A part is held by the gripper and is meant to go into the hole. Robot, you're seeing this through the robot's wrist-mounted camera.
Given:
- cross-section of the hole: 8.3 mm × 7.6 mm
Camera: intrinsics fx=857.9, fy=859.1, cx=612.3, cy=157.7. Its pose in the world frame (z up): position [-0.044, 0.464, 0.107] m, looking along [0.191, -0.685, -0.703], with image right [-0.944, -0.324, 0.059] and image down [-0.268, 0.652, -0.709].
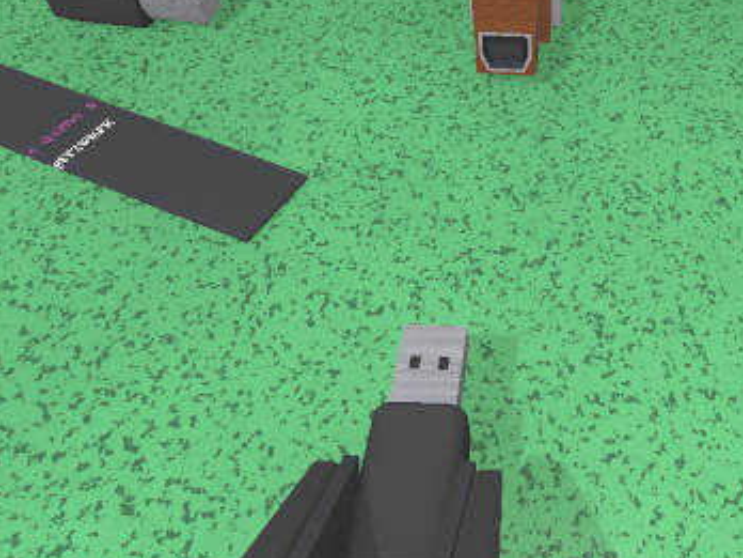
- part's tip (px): (438, 339)
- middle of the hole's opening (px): (505, 52)
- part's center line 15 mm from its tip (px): (420, 447)
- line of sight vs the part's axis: 57 degrees
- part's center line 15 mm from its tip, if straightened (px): (420, 447)
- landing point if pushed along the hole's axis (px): (486, 50)
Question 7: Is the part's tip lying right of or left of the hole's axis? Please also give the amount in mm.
3 mm left
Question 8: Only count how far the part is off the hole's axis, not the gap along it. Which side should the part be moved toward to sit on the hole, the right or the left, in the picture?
right
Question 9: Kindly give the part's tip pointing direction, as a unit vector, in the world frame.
[0.32, -0.95, 0.00]
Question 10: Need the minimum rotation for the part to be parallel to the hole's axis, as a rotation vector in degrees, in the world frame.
[0, 0, 0]
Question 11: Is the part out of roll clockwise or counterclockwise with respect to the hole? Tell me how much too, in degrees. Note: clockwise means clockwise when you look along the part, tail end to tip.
0 degrees
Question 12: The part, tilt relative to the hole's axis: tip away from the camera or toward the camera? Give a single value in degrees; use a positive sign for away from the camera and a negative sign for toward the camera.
0
